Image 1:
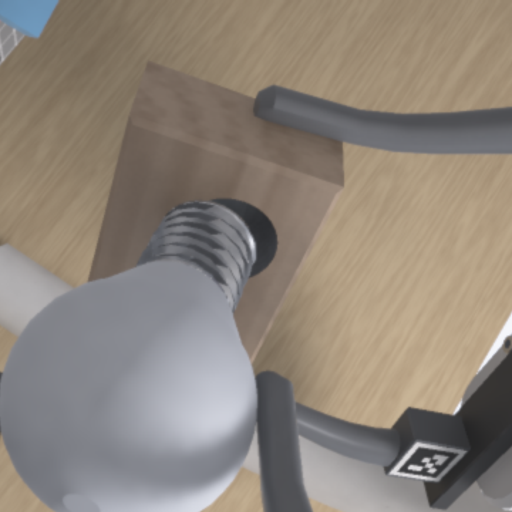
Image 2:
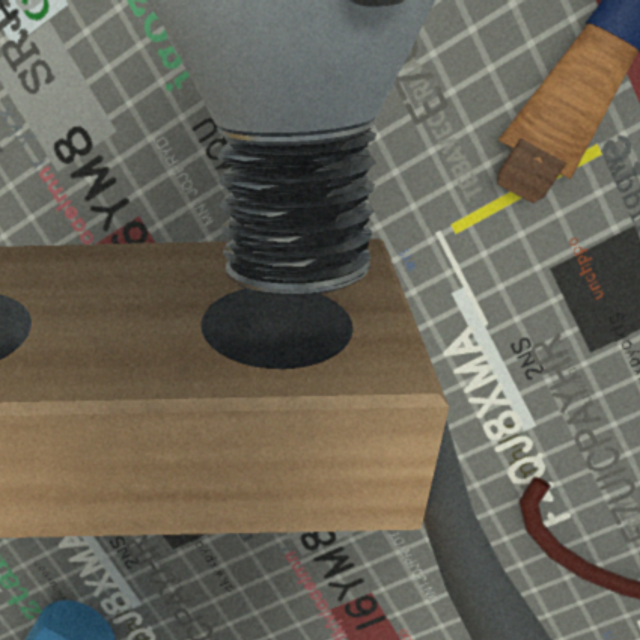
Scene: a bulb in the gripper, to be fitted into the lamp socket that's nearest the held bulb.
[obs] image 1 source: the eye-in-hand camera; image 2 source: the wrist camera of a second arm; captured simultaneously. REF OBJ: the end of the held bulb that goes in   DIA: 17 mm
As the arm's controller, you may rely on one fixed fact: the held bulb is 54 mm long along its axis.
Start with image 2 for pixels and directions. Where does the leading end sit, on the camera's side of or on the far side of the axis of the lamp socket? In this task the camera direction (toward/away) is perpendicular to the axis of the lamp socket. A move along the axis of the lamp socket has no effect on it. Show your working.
Image 2: leading end at (296, 270), lamp socket at (276, 324)
Image 1: leading end at (208, 241), lamp socket at (227, 241)
Let g be the gap along the axis, d the offset away from image 2's camera, and s the offset to the right in image 2
s ≈ 2.0 mm
In image 2 it looks 6.2 mm out along the axis: 0.84 g + 0.55 d - 0.01 s = 6.2
In image 1 it looks -3.1 mm across the axis (right is positive): -0.95 d + 0.32 s = -3.1
Solving: g = 4.8 mm, d = 3.9 mm
Final answer: Far side
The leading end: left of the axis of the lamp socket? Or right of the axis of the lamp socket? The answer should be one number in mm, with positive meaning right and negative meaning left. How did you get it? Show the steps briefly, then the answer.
Leading end at (296, 270), lamp socket at (276, 324)
Gap along the axis ≈ 4.9 mm
Pushed straight in, it lands at (294, 306)
Its miss has a component of 17.0 px right
Scale that way ≈ 8.57 px/mm
Offset = 17.0 / 8.57 = 2.0 mm
Final answer: 2.0
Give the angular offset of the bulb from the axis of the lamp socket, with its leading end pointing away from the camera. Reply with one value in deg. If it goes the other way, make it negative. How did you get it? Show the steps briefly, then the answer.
If it were straight, the bulb would be seen about 60° from end-on
It's seen about 70° from end-on
Its rear end leans 70 - 60 = 10° away from the camera, so its leading end points towards the camera
Final answer: -10
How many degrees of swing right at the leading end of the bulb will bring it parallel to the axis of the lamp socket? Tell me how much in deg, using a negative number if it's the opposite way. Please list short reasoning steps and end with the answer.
Leading end at (296, 270)
20 mm back along its center line: (295, 85)
If it were straight, that would be at (308, 93)
The difference has a component of 13.3 px left
At about 9.96 px/mm, that's 13.3 / 9.96 = 1.3 mm
Its rear end leans asin(1.3 / 20) = 4° that way, so its leading end points right
Final answer: -4
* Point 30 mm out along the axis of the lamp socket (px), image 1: (209, 366)
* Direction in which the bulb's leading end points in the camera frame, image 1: [0.27, -0.70, 0.66]
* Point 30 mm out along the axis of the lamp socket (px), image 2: (289, 49)
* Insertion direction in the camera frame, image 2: [0.02, 0.77, 0.63]
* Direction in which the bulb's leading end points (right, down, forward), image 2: [0.07, 0.87, 0.49]
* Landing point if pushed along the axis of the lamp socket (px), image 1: (211, 224)
